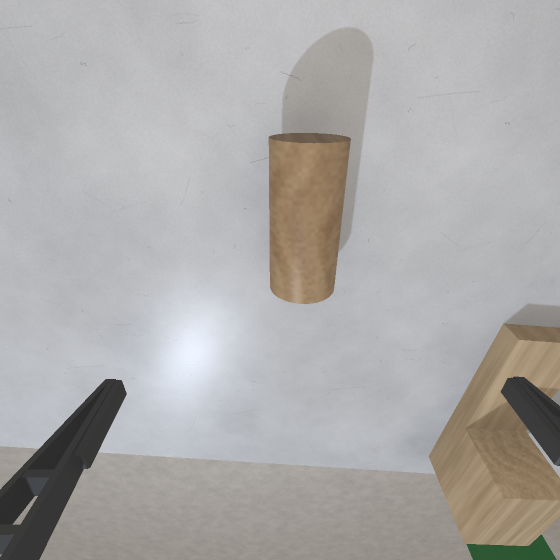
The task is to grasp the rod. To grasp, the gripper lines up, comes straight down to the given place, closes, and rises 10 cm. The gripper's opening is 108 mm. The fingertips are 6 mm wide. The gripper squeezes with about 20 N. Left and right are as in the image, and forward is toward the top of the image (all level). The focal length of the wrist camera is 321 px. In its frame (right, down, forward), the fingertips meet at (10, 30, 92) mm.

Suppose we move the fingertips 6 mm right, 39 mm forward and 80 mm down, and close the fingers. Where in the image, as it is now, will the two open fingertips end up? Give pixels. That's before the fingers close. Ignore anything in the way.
(190, 180) and (437, 179)

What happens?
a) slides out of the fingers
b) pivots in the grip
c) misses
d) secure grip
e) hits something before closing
d

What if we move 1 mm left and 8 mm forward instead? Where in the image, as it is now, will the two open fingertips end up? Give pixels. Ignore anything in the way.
(113, 365) and (508, 363)

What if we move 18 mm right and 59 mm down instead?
(220, 281) and (464, 279)

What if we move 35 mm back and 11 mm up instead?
(138, 491) and (484, 488)

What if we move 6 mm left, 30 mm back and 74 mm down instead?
(184, 315) and (386, 314)

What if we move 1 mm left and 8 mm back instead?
(126, 404) and (488, 402)
